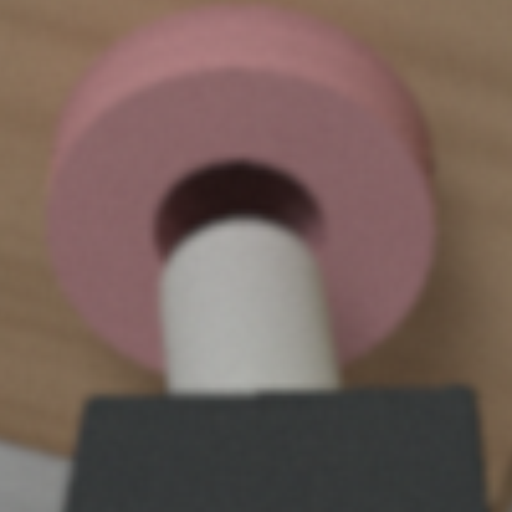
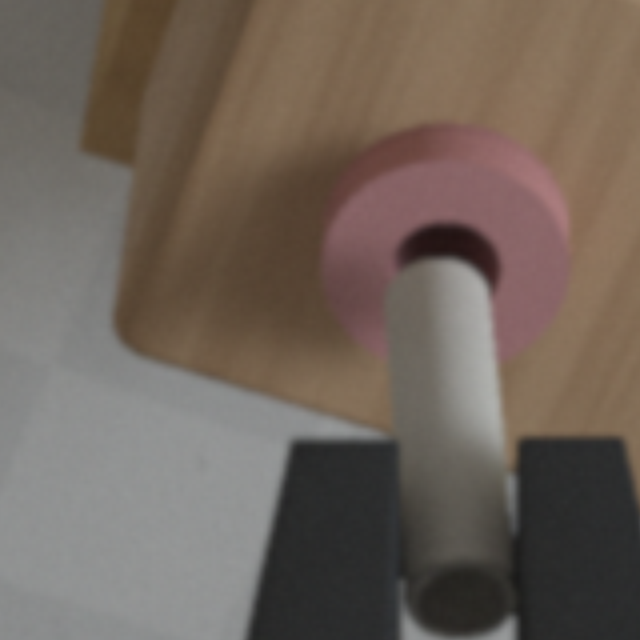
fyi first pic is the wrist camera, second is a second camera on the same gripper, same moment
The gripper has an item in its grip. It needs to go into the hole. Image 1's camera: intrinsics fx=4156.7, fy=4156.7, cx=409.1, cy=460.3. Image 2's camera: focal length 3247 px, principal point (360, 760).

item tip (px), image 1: (241, 292)
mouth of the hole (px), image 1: (240, 231)
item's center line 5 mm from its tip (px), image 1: (251, 361)
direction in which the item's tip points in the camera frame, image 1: [-0.10, -0.56, 0.82]
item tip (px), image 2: (436, 301)
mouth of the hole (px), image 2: (445, 269)
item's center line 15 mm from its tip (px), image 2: (450, 460)
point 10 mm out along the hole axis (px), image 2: (445, 358)
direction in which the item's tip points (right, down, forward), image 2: [-0.04, -0.72, 0.69]
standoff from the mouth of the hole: 3 mm
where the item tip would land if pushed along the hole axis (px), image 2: (436, 271)
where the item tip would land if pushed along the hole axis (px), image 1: (244, 243)

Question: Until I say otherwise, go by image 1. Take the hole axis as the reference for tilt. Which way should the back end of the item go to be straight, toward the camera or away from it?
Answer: Away from the camera, by 4°.

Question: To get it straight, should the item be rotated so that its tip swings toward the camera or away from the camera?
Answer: Toward the camera

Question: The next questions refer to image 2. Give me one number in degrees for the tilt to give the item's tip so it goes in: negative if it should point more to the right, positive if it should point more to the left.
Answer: -3°
